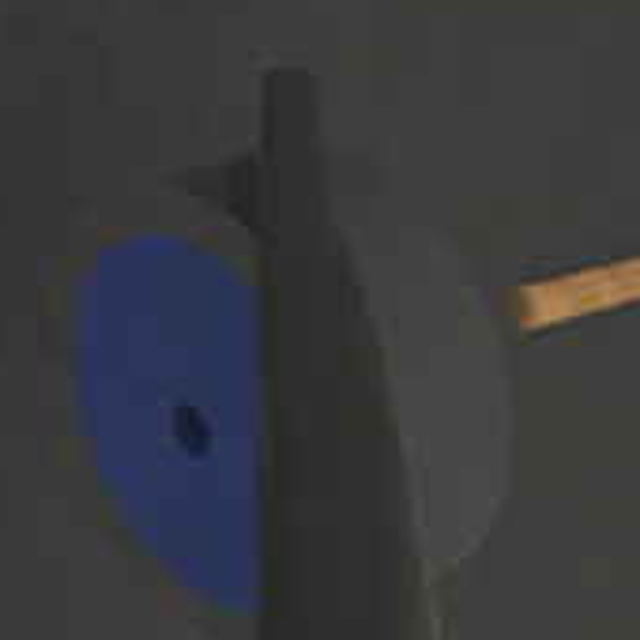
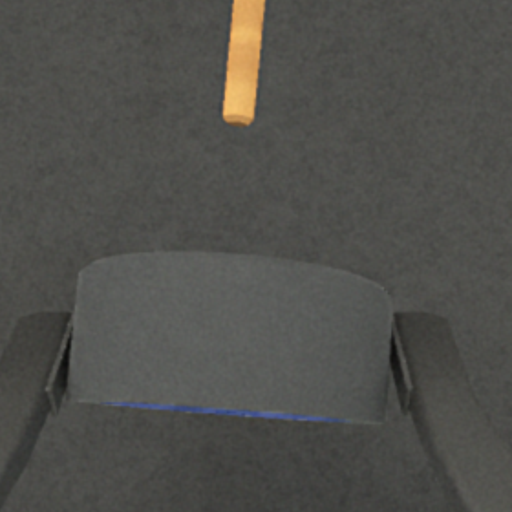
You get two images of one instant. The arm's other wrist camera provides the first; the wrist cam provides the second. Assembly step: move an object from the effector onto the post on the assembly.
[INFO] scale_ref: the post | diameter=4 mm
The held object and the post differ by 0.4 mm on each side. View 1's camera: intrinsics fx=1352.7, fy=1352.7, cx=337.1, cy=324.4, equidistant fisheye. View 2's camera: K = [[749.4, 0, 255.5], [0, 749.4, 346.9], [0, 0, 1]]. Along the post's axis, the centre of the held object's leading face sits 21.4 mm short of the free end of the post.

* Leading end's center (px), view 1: (333, 367)
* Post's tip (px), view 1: (518, 310)
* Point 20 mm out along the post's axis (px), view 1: (358, 354)
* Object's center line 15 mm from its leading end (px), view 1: (206, 423)
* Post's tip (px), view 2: (237, 124)
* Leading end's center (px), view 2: (236, 288)
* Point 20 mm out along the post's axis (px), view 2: (223, 275)
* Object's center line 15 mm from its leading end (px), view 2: (227, 399)
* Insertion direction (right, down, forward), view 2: [0.10, -0.99, -0.04]
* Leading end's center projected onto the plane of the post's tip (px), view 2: (251, 128)
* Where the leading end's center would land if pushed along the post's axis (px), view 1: (504, 320)
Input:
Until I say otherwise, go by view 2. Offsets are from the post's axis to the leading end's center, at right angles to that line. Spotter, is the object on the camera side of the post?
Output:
No
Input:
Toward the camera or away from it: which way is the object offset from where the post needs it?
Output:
Away
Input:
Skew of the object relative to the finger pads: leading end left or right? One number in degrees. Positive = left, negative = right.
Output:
-4
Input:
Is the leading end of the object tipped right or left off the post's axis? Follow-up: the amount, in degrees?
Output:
Left, 1°
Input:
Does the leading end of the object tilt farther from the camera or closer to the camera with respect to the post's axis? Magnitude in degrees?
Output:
Farther, 9°
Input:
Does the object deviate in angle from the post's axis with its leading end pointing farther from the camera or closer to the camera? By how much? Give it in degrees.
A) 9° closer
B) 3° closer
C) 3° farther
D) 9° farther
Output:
D
